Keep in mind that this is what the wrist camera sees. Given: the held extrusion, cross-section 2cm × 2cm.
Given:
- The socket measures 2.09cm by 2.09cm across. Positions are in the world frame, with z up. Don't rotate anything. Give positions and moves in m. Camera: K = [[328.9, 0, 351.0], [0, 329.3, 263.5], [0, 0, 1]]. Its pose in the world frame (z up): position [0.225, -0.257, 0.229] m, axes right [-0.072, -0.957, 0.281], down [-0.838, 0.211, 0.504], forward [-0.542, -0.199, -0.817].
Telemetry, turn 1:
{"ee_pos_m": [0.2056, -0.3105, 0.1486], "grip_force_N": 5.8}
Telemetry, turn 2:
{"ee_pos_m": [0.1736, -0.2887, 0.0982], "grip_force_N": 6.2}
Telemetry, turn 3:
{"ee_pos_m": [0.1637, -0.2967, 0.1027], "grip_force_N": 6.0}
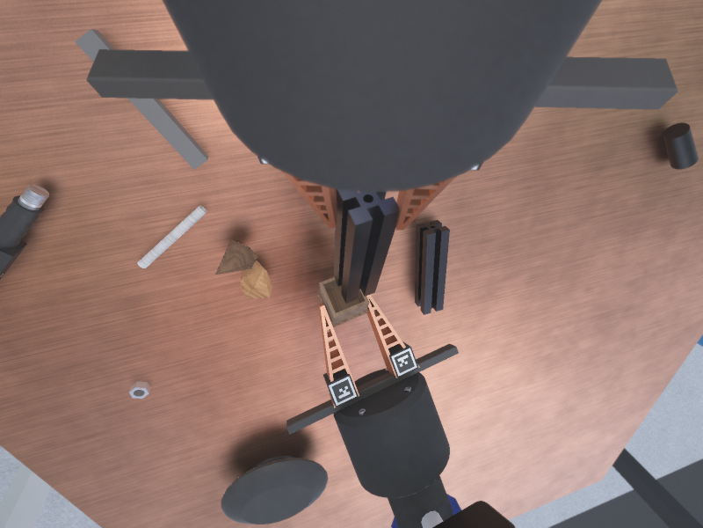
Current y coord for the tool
-0.2967
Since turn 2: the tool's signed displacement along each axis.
[-0.0099, -0.0080, 0.0045]
